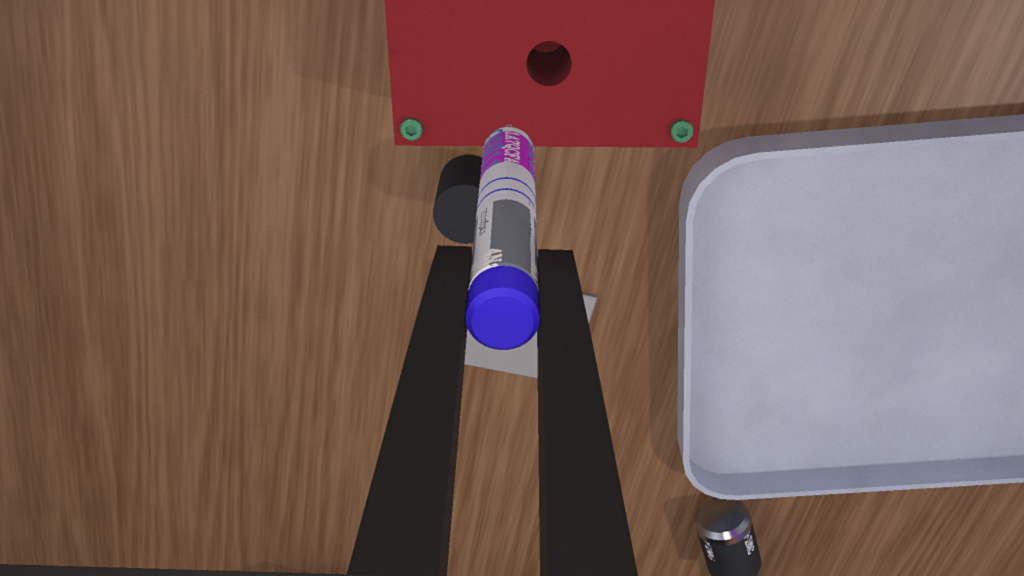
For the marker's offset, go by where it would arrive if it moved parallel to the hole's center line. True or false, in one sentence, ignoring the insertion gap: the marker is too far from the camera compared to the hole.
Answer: True, it is too far from the camera.
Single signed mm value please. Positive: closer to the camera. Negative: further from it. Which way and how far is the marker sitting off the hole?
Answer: -6.4
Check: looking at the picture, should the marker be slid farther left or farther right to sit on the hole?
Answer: Farther right
